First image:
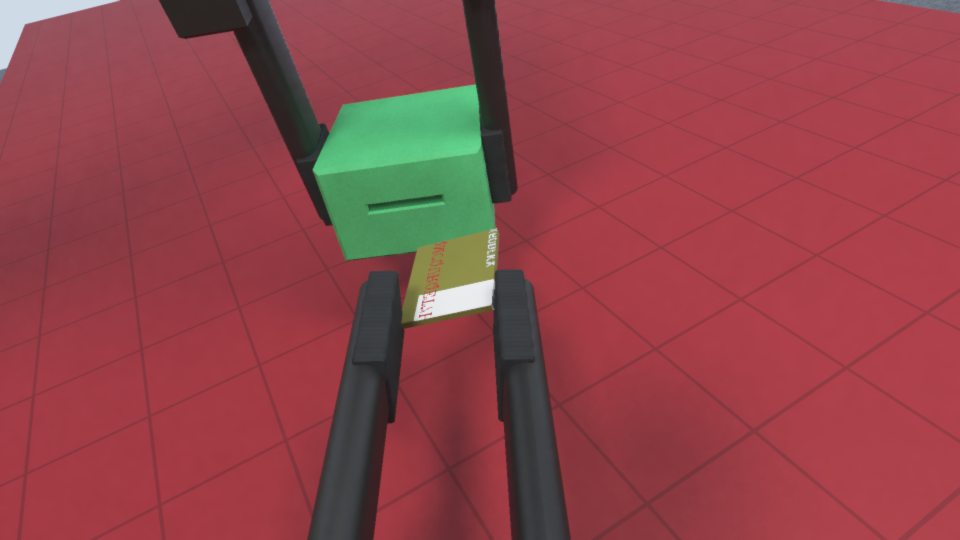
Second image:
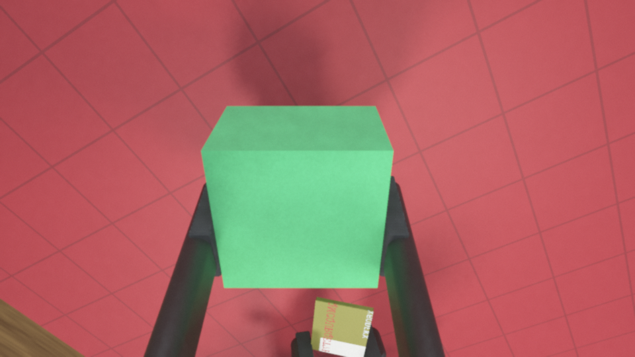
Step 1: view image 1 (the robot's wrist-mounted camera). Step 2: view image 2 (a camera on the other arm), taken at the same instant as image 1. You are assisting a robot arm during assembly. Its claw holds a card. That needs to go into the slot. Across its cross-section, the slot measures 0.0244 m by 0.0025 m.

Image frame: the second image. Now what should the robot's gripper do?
Tilt the card's rear end 4° right, pivoting on its leading end. Turn it 10° clockwise, as seen from its rear end. Move the card 18 mm left. Then slide it straight in.

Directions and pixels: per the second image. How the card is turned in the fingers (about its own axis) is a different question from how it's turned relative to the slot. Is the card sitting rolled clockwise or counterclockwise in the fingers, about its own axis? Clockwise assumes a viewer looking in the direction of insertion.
Counterclockwise
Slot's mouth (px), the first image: [405, 204]
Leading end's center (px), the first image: [457, 240]
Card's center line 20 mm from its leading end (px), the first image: [450, 285]
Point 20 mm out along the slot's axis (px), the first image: [398, 240]
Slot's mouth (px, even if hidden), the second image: [300, 259]
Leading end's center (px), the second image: [344, 303]
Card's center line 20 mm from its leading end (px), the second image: [339, 335]
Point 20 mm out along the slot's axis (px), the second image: [301, 296]
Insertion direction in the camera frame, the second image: [0.00, -0.86, -0.51]
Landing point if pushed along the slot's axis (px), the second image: [347, 259]
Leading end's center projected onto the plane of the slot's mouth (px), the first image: [459, 197]

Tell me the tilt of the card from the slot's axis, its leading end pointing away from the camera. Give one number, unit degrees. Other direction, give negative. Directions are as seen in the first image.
-1

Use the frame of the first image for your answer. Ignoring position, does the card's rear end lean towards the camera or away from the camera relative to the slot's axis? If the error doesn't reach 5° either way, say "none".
none
